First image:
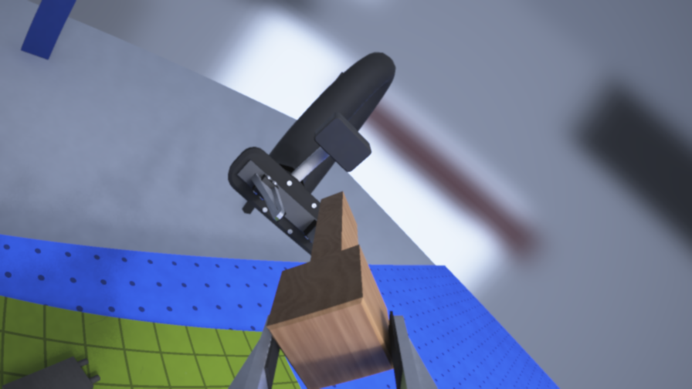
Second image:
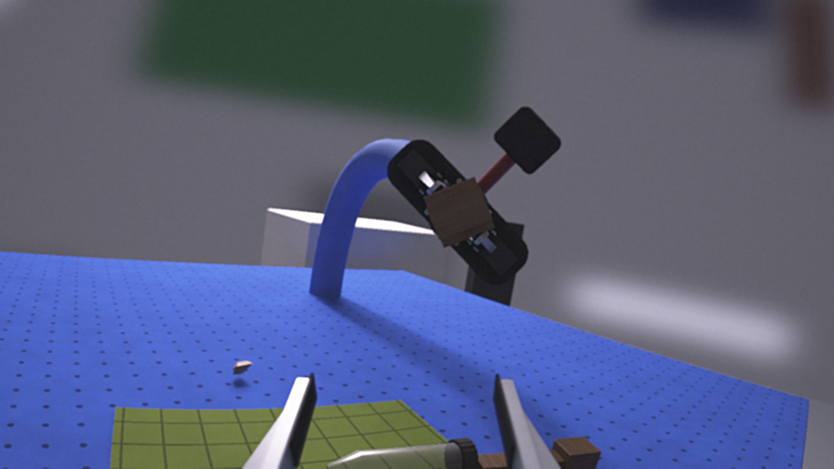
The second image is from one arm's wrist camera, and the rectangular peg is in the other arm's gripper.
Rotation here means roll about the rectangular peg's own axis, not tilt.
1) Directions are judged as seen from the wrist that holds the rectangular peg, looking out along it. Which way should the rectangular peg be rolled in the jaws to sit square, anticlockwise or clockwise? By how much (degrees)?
22 degrees clockwise
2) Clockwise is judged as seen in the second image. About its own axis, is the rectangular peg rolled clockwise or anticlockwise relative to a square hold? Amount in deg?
22 degrees clockwise
